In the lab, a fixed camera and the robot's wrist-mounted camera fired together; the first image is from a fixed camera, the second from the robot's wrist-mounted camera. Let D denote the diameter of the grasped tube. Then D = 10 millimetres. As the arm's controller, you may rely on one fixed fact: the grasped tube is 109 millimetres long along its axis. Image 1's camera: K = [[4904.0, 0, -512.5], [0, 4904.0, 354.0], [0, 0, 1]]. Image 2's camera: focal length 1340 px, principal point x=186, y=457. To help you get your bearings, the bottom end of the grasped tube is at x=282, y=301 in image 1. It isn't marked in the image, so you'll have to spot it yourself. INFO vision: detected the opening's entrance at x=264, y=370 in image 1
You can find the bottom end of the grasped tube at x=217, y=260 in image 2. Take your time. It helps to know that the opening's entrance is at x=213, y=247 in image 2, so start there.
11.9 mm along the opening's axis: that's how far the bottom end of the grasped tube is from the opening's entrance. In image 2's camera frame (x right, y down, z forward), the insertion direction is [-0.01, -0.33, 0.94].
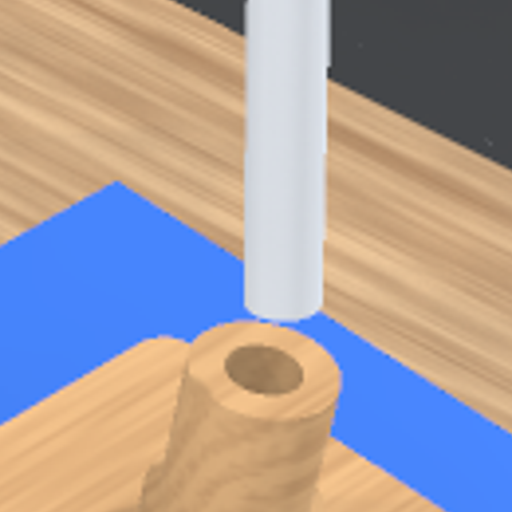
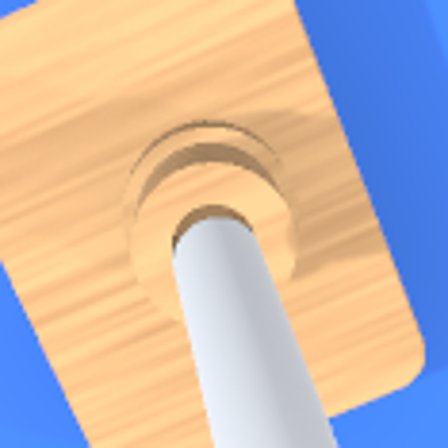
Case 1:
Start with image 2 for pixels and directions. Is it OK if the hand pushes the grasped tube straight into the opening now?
Not yet. Tilt the grasped tube's back end 5.1° left and 10.5° up in the image, pivoting on its leading end. Shift the grasped tube 0.7 mm down in the image. Then guide it straight in.
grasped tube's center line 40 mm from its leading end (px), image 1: x=287, y=20
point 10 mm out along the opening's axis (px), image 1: x=278, y=309
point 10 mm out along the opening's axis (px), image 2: x=216, y=263
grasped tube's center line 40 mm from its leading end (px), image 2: x=270, y=433
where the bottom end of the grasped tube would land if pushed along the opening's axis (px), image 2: x=214, y=241
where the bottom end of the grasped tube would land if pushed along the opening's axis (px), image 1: x=266, y=373
